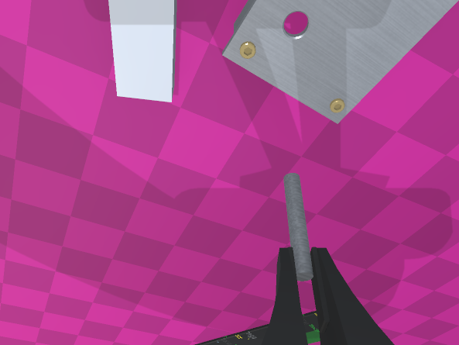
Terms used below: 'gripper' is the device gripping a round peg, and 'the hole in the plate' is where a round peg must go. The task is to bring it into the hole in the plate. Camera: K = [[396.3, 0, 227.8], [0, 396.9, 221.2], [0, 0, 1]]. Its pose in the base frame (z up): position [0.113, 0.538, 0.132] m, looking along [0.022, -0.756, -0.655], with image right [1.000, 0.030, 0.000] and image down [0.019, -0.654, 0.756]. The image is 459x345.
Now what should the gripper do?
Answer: Tilt the round peg's rear end 5 degrees towards the camera, pivoting on its tip. Move the round peg 10 mm right and 41 mm towards the camera. Then push it straight in.
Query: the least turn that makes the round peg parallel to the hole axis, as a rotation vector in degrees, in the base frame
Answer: [-6, 0, 0]
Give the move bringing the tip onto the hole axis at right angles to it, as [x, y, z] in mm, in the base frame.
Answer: [-3.2, 42.3, 0.0]
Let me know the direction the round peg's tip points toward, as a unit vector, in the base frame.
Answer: [0.00, 0.10, -1.00]
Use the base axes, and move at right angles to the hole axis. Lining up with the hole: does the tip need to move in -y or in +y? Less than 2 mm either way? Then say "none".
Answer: +y
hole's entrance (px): [296, 25]
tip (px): [291, 178]
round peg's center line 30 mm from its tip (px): [301, 255]
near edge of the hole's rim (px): [294, 12]
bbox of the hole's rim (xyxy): [284, 12, 308, 37]
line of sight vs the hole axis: 24 degrees
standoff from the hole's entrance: 17 mm
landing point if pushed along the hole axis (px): [286, 145]
